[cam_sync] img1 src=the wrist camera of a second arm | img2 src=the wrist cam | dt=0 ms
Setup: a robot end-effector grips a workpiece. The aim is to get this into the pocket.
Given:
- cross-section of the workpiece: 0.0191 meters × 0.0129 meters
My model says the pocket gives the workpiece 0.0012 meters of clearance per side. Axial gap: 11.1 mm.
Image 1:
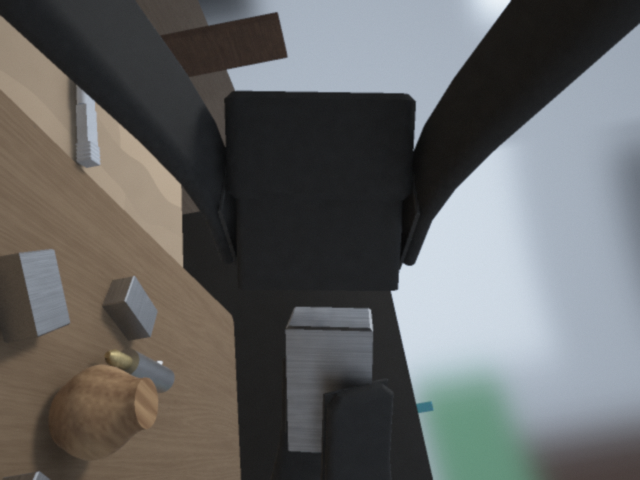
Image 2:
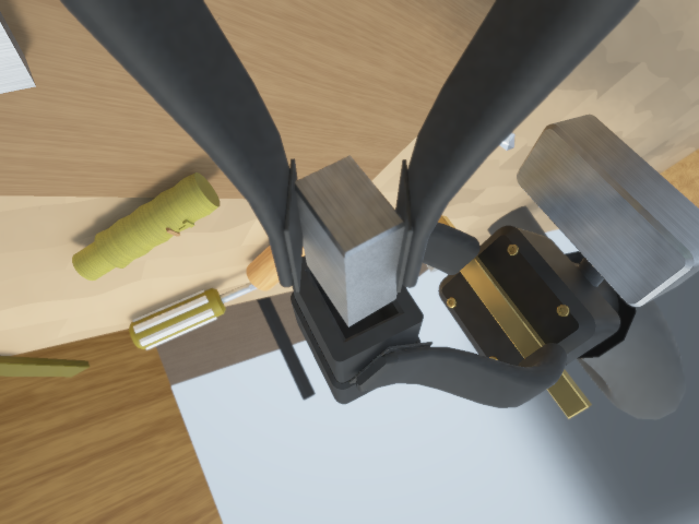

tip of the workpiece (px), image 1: (330, 316)
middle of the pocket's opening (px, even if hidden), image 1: (318, 272)
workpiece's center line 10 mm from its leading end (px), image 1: (330, 356)
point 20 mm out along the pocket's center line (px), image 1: (317, 356)
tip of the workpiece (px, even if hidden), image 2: (350, 282)
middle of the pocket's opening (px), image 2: (353, 290)
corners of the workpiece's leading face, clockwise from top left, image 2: (310, 266), (351, 244), (392, 299), (349, 324)
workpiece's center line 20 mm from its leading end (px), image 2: (348, 236)
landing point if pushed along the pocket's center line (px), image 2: (351, 302)
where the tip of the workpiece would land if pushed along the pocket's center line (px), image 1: (331, 270)
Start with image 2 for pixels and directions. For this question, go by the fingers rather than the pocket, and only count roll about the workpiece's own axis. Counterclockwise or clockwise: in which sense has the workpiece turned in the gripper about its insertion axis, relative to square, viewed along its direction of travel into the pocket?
Counterclockwise
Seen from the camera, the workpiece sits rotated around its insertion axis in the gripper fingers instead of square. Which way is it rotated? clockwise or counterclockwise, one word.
counterclockwise
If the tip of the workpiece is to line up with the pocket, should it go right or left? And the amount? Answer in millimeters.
right, 1 mm
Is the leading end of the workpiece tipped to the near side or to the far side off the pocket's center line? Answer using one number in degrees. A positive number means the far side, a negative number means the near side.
+1
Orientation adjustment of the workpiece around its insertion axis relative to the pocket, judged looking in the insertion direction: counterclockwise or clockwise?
clockwise
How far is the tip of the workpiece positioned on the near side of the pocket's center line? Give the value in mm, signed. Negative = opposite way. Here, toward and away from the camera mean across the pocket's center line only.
+4
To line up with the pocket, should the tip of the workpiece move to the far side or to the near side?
far side
